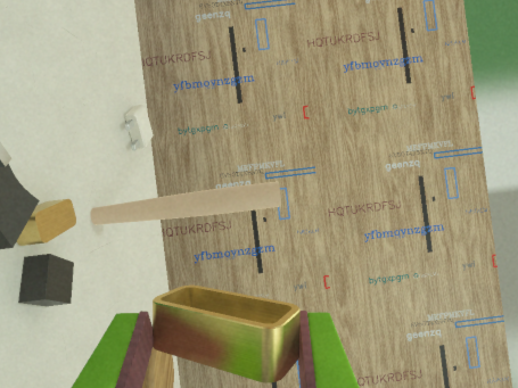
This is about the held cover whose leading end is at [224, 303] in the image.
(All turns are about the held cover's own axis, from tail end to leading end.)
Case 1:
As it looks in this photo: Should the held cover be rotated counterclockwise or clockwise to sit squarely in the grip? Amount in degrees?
counterclockwise, 28.0°

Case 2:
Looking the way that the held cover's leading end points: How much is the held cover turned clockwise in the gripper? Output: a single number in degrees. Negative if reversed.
-28.0

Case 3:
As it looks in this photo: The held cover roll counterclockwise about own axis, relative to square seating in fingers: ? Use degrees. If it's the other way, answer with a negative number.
-28.0

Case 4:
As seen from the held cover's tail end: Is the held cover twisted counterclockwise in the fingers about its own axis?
yes
